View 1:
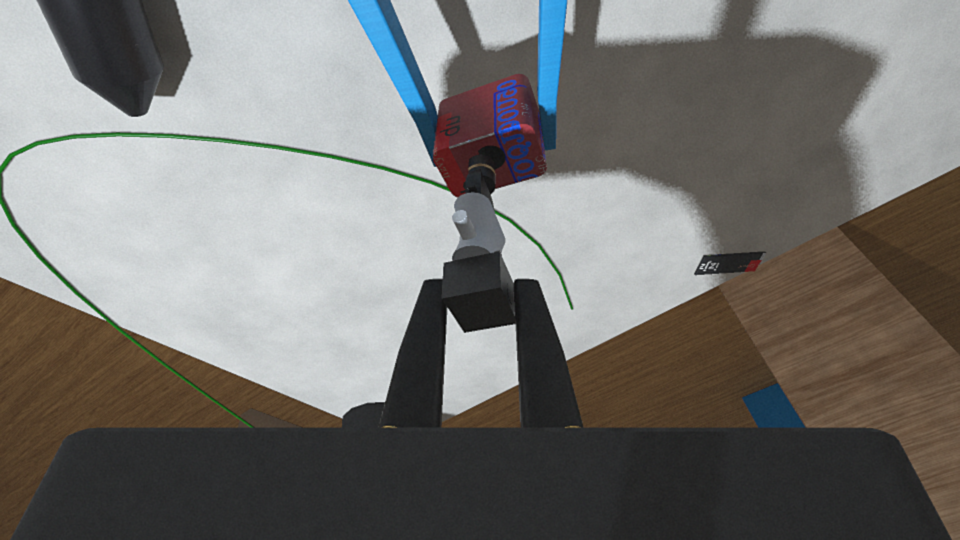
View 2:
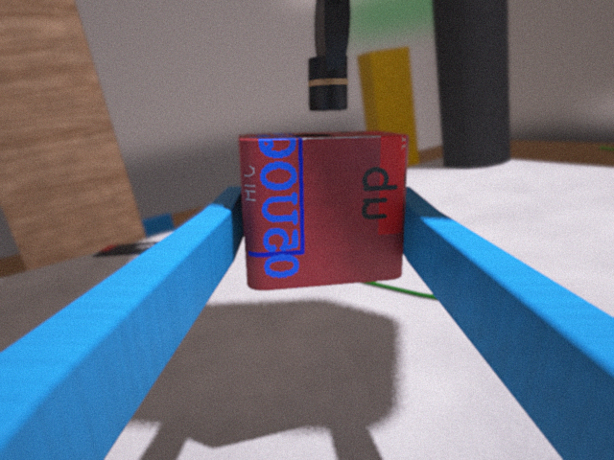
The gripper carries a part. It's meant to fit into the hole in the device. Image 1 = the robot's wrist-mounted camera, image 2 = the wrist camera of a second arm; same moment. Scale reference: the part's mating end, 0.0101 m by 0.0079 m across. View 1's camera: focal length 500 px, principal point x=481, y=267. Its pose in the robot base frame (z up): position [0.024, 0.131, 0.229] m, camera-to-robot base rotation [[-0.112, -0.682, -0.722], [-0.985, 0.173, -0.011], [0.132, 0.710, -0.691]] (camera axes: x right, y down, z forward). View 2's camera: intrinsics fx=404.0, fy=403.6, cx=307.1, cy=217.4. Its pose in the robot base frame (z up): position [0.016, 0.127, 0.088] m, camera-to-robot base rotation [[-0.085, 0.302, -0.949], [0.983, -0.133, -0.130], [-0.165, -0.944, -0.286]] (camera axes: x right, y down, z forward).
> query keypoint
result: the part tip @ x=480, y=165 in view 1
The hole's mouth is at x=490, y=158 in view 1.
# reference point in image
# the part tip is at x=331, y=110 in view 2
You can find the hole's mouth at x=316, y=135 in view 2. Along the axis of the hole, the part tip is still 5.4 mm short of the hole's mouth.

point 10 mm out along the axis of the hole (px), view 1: x=490, y=176
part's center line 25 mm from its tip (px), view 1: x=480, y=217
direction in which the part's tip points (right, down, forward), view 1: [-0.01, -0.78, 0.62]
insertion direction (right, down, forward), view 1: [0.01, -0.76, 0.65]
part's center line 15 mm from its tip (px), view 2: x=330, y=37
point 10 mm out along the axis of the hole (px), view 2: x=316, y=89
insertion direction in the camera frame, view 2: [0.02, 0.97, 0.26]
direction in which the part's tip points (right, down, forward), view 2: [0.02, 0.97, 0.22]
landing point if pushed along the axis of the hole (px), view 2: x=331, y=135
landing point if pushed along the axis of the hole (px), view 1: x=480, y=156
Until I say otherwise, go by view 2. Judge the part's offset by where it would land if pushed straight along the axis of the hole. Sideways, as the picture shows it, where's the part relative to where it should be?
Too far right
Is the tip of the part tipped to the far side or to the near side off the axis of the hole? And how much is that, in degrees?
2 deg to the near side
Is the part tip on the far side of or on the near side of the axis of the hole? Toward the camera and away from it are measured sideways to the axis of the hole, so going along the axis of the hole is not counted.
near side
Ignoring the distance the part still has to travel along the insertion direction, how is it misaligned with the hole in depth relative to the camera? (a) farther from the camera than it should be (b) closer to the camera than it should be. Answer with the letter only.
b
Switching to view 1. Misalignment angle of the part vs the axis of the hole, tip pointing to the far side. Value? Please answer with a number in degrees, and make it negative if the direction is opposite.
-2
